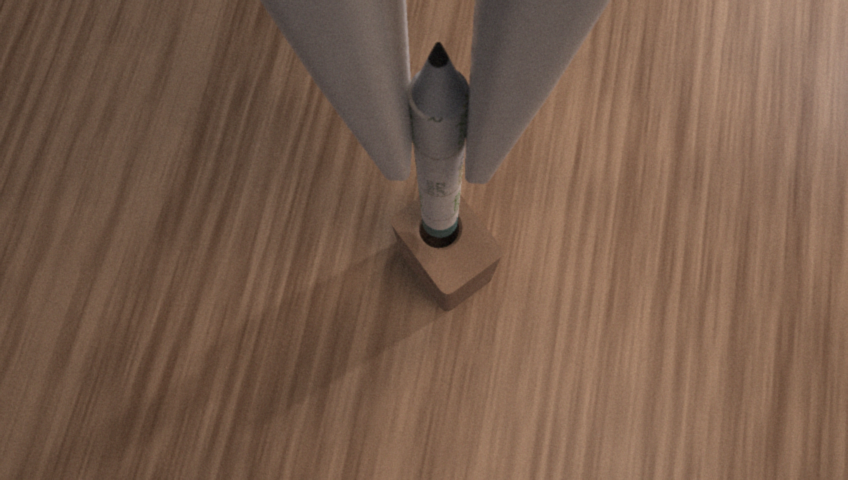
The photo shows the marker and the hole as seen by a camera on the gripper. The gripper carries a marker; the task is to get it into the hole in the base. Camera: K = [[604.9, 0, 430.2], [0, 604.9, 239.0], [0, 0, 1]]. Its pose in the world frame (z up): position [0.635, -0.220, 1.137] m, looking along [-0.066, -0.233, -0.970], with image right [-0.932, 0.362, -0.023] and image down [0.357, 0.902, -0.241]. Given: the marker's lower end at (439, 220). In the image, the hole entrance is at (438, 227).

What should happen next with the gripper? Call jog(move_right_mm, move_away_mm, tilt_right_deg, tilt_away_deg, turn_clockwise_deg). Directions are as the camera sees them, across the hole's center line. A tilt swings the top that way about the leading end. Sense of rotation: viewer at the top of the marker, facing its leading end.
jog(-0.4, -0.5, 0, 0, 0)
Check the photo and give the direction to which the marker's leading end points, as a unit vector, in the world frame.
[0.00, -0.01, -1.00]
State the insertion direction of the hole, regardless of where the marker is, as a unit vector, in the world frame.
[0.00, 0.00, -1.00]
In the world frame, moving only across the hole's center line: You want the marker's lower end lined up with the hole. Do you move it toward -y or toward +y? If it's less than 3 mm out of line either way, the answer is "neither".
neither
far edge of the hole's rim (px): (438, 208)
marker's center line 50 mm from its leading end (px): (439, 177)
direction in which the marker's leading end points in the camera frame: [0.02, 0.24, 0.97]
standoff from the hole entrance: 8.4 mm
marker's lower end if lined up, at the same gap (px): (438, 222)
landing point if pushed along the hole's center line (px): (440, 226)
